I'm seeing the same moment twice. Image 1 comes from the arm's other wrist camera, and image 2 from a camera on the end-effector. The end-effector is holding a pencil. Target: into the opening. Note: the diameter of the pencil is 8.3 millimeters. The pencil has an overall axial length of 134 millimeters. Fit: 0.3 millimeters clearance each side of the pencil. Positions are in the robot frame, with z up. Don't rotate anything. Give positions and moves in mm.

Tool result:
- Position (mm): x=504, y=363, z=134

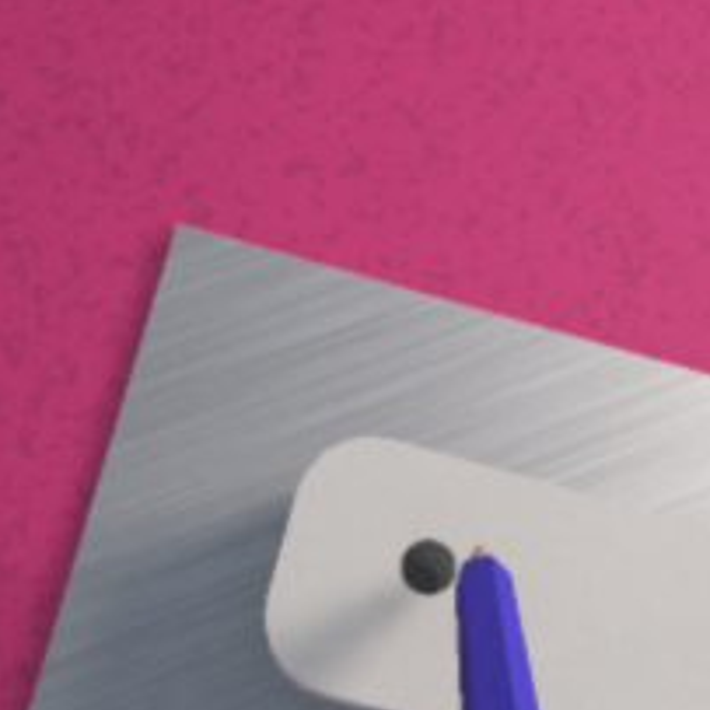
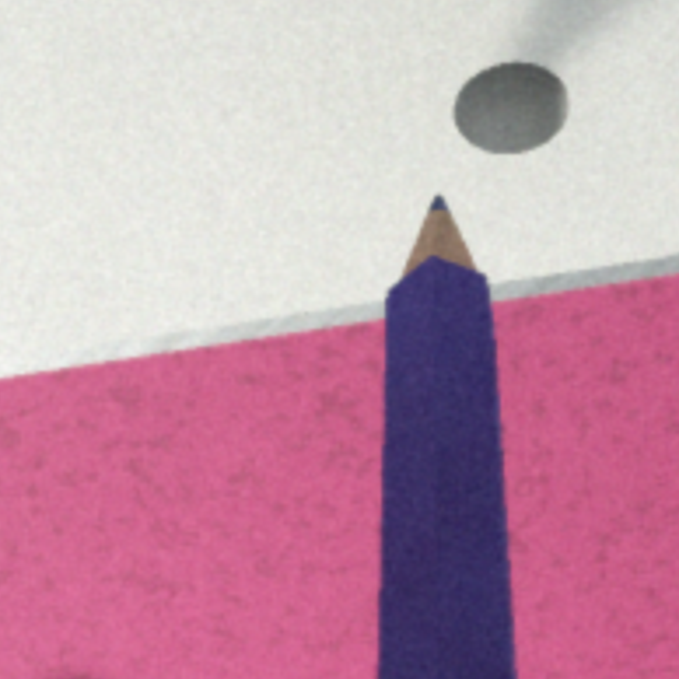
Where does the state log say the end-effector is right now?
x=504, y=363, z=134
